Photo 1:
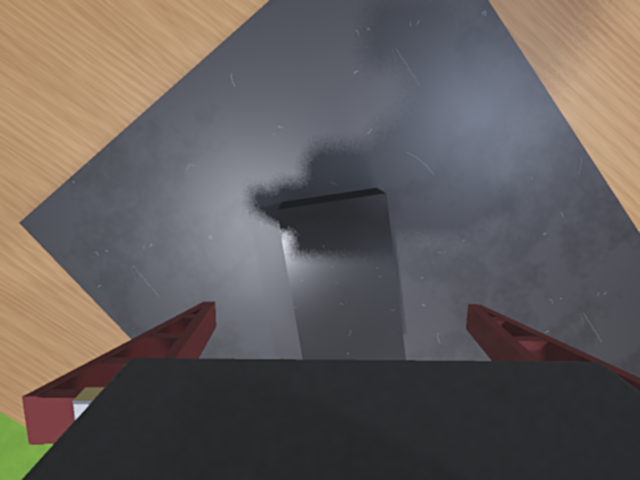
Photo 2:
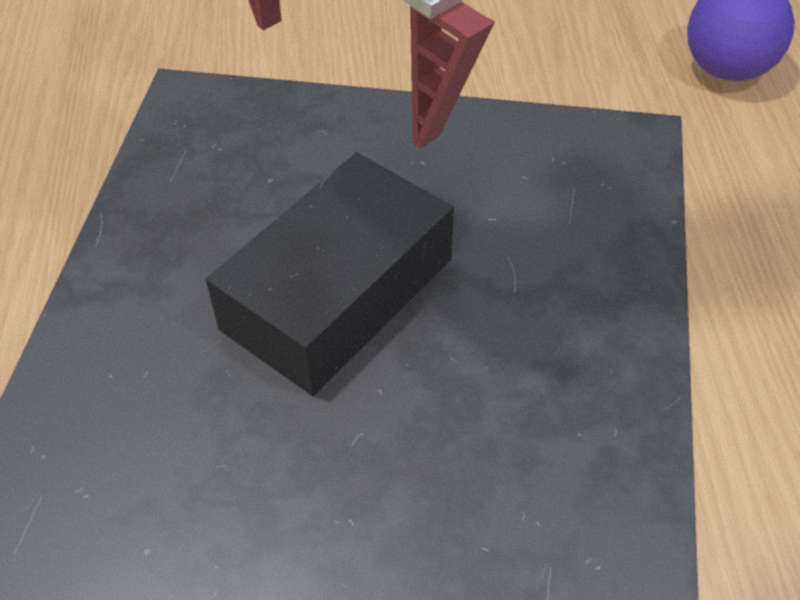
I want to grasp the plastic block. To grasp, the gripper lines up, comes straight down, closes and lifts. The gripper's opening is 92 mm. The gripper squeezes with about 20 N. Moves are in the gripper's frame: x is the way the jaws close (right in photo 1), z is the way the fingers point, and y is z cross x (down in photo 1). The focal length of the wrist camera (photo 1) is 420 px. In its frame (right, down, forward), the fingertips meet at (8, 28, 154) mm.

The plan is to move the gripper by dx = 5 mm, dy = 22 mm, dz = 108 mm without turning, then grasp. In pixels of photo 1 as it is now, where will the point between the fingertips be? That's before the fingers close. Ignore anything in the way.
(338, 283)

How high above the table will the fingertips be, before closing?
8 mm

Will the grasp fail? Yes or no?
No
